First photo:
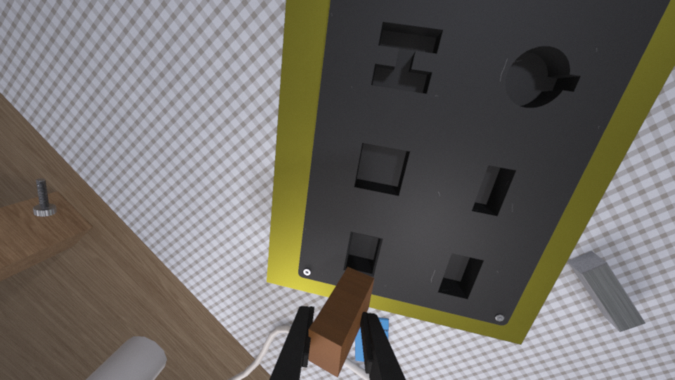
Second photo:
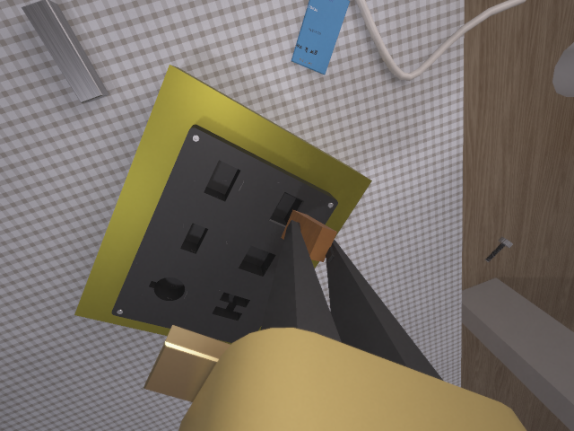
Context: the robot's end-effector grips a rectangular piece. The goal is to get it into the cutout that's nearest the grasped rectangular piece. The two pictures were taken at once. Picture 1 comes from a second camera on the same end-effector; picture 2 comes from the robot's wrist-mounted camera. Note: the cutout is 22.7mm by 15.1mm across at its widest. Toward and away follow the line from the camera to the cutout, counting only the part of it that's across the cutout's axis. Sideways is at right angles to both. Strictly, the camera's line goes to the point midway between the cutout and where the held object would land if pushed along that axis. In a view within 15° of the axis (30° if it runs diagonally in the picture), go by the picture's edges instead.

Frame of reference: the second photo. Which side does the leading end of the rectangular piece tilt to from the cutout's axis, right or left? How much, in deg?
left, 18°
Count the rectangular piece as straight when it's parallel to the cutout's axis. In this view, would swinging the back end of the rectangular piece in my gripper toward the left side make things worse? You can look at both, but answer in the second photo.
No
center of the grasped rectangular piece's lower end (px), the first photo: x=358, y=288
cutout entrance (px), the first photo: x=362, y=254
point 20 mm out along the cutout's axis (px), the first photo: x=359, y=278
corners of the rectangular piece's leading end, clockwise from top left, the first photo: x=347, y=266, x=374, y=278, x=368, y=308, x=344, y=297
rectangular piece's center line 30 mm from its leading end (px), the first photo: x=326, y=349
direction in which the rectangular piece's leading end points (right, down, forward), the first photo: [0.44, -0.43, 0.79]
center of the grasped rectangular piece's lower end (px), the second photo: x=294, y=225
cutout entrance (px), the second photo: x=286, y=210
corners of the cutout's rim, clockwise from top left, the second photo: x=285, y=193, x=302, y=201, x=287, y=227, x=270, y=219
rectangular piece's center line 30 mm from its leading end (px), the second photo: x=321, y=244
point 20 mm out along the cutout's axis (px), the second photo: x=292, y=222
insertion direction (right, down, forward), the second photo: [-0.21, -0.42, 0.88]
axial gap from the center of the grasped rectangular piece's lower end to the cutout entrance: 26.5 mm
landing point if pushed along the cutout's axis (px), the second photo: x=286, y=210
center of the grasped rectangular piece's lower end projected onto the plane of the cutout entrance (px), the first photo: x=362, y=254
